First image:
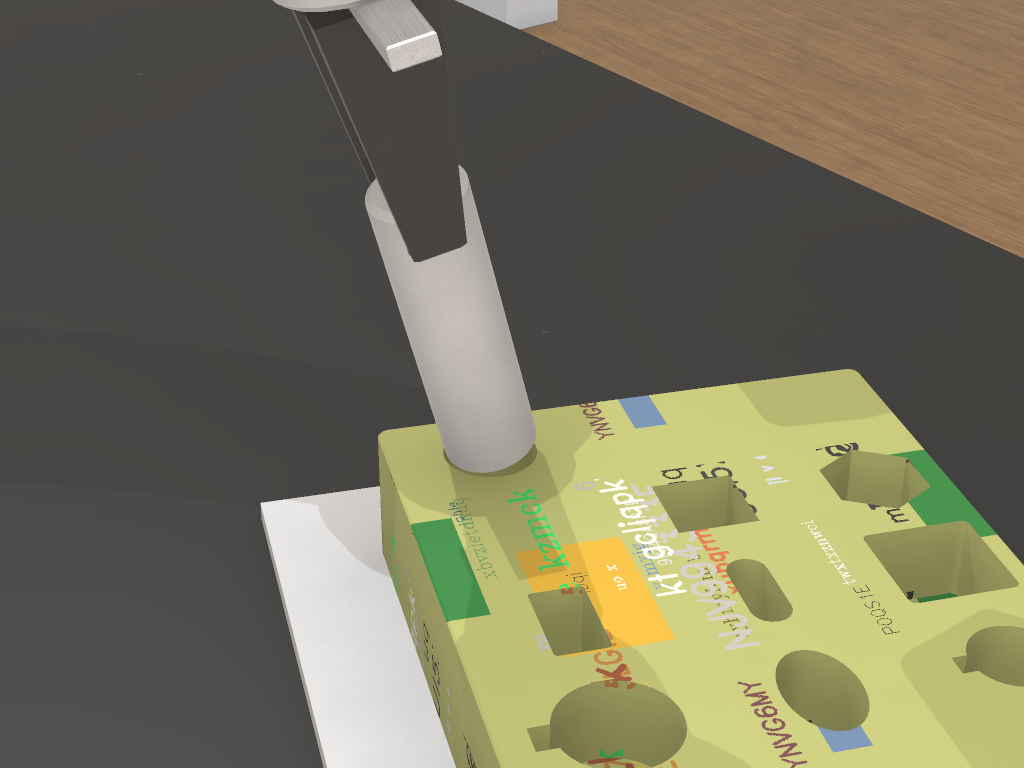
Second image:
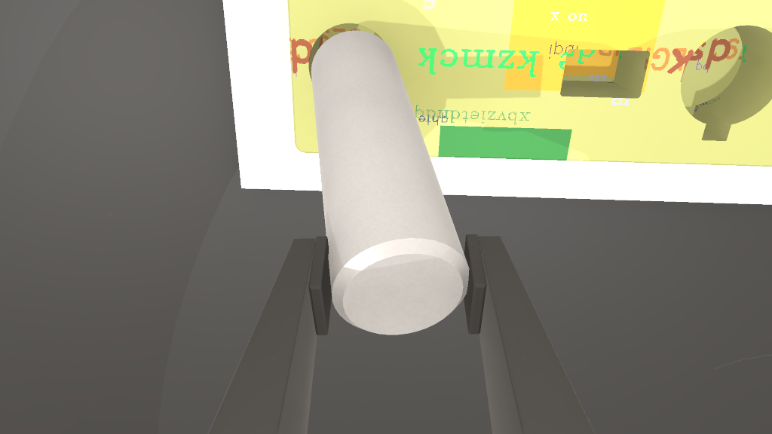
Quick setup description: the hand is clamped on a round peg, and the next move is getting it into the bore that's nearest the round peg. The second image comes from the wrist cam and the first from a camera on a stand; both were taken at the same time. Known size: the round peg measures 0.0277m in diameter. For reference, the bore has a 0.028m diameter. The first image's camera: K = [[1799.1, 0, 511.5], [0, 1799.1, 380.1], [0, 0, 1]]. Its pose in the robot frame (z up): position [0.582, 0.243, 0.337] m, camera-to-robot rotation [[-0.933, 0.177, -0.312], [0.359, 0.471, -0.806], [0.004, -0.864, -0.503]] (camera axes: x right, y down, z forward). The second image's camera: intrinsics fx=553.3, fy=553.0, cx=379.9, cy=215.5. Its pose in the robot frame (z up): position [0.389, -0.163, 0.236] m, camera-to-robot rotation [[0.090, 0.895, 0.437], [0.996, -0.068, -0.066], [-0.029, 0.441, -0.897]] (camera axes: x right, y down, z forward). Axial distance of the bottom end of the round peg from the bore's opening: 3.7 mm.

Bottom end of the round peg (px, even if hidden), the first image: (491, 442)
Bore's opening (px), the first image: (490, 451)
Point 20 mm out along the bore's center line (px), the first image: (490, 393)
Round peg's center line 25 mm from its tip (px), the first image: (473, 382)
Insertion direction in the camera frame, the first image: [0.00, 0.86, 0.50]
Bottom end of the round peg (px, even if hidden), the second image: (353, 69)
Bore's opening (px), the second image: (350, 67)
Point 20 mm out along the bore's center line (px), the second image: (345, 80)
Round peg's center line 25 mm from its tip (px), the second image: (362, 108)
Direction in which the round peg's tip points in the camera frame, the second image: [-0.14, -0.65, 0.75]
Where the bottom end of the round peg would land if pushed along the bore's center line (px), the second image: (354, 67)
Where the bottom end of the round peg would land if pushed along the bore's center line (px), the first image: (491, 453)

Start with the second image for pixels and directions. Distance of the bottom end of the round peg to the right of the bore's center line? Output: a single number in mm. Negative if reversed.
1.3

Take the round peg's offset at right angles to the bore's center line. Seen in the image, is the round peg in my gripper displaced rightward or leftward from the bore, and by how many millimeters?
Rightward, 1.3 mm

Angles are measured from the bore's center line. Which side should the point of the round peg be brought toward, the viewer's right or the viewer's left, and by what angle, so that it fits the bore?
The viewer's right, 9°

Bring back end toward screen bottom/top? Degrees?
Toward screen top, 15°

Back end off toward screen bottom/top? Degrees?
Toward screen bottom, 15°

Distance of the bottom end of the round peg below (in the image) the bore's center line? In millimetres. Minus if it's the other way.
-0.1

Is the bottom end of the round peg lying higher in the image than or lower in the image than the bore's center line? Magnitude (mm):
0.1 mm higher
